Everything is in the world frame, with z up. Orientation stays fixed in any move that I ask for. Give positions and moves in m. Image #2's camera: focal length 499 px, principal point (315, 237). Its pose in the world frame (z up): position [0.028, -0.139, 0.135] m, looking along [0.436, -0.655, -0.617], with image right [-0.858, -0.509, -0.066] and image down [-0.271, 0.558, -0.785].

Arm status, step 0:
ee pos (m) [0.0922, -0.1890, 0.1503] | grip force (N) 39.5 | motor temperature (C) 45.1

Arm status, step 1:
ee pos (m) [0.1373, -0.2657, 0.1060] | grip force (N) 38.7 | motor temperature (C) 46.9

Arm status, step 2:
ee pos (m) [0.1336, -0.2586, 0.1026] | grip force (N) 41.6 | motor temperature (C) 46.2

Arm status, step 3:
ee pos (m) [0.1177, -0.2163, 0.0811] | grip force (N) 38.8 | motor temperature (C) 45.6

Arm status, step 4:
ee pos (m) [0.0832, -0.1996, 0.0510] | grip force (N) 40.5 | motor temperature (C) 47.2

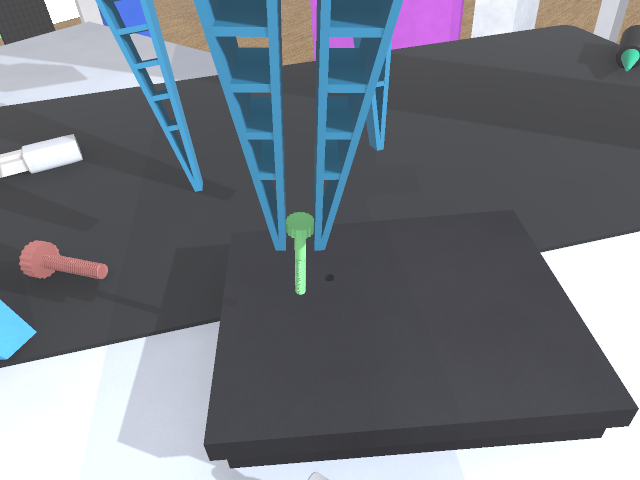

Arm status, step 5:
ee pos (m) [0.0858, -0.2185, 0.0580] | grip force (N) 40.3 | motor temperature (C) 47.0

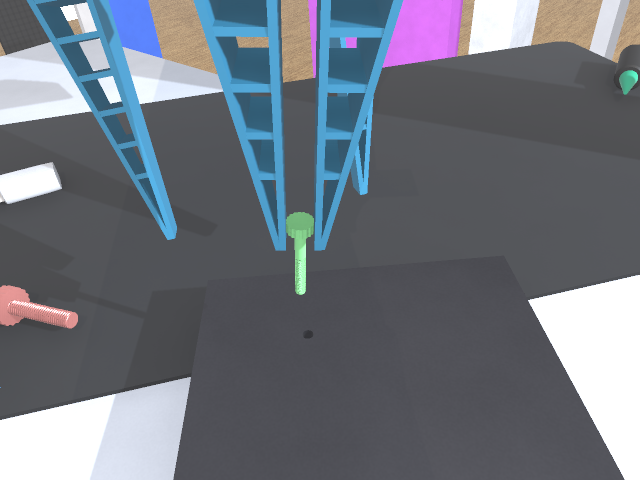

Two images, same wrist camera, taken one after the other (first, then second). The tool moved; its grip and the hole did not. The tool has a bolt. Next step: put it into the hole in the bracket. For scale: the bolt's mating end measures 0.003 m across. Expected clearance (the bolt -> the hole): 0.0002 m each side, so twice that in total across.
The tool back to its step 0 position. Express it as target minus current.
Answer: [0.0064, 0.0295, 0.0923]

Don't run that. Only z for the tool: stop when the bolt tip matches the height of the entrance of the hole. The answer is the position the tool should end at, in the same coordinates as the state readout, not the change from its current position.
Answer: [0.0858, -0.2185, 0.0377]
